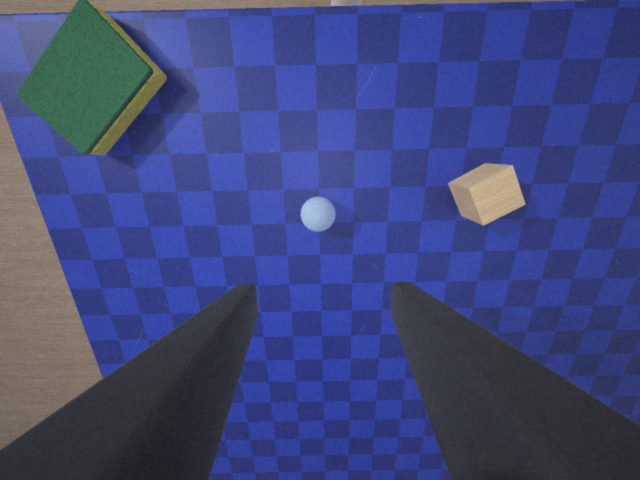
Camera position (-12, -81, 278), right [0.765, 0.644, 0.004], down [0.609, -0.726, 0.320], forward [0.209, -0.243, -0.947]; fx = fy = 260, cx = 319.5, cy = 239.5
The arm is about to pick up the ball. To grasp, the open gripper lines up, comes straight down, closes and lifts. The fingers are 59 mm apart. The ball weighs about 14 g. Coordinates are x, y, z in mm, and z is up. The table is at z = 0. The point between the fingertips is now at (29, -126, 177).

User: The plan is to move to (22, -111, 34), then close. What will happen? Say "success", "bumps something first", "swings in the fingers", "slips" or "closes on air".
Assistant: closes on air

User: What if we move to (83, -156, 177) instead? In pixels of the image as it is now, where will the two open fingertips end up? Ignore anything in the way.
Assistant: (309, 396) and (424, 394)
